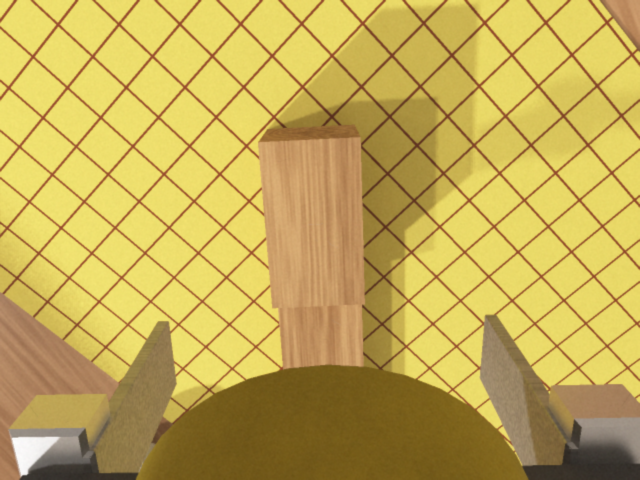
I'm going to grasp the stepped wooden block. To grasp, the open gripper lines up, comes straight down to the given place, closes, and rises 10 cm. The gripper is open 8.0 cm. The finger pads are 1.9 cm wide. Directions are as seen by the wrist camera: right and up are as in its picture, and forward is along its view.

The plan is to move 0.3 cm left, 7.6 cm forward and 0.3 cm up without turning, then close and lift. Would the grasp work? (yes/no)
no

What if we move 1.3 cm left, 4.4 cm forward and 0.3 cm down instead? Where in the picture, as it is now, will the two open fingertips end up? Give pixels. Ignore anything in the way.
(171, 335) and (406, 330)

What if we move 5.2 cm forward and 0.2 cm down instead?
(213, 328) and (437, 323)

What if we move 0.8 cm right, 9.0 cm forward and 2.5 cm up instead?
(249, 250) and (437, 246)

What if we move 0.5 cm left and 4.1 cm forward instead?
(192, 327) and (431, 322)

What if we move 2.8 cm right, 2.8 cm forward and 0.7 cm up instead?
(286, 309) and (543, 304)

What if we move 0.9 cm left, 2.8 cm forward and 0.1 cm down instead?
(168, 336) and (425, 331)

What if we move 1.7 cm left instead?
(108, 352) and (415, 346)
